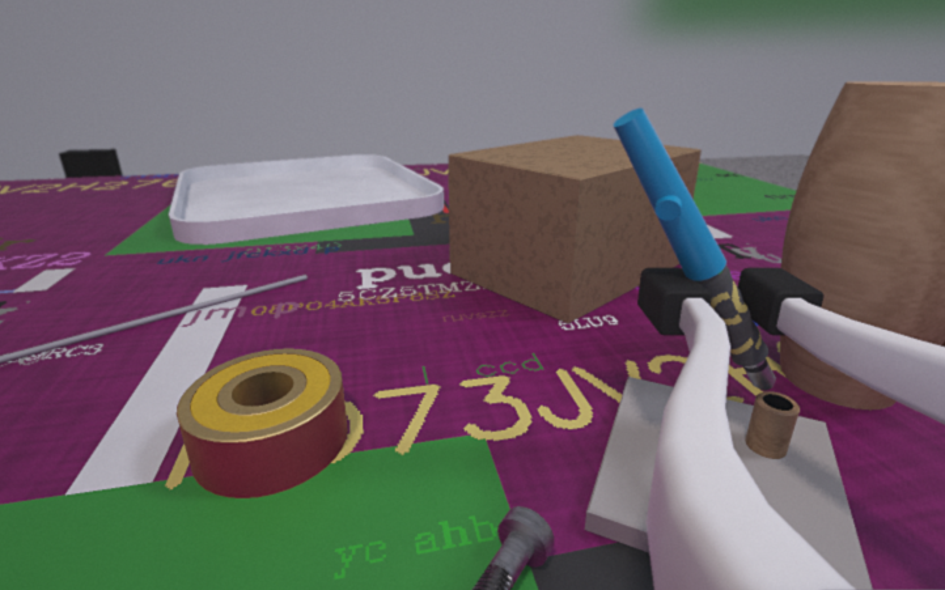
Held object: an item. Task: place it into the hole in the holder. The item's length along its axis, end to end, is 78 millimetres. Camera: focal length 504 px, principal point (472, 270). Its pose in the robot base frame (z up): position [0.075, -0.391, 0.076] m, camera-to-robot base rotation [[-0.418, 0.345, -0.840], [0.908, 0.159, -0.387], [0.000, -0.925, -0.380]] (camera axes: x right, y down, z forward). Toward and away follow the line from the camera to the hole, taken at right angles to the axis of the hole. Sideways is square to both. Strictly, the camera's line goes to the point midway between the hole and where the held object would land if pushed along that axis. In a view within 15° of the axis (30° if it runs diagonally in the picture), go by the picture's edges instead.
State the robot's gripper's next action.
Swing the item's top 25.3° right and 23.0° to the far side, pivoting on its tip. Shift the item 3.5 mm right and 2.5 mm to the near side. Then push it straight in.

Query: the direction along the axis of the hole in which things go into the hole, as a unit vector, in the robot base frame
[0.00, 0.00, -1.00]

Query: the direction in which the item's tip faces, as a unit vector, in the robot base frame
[-0.27, 0.49, -0.83]

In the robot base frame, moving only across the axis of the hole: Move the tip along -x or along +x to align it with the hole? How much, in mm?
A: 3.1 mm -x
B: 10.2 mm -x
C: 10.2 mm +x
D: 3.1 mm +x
D

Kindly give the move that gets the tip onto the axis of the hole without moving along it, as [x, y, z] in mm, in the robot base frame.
[3.1, 3.0, 0.0]

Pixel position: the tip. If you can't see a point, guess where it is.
(765, 384)

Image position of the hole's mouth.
(777, 402)

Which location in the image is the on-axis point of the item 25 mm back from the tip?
(728, 312)

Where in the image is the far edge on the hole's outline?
(779, 395)

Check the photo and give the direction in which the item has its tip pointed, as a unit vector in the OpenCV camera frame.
[0.55, 0.75, 0.35]

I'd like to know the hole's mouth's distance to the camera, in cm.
14.9 cm

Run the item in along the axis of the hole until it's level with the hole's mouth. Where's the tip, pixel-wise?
(763, 392)

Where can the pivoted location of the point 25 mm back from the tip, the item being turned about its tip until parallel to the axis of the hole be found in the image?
(789, 294)

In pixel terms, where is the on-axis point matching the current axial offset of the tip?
(780, 394)

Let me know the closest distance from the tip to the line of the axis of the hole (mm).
4.3
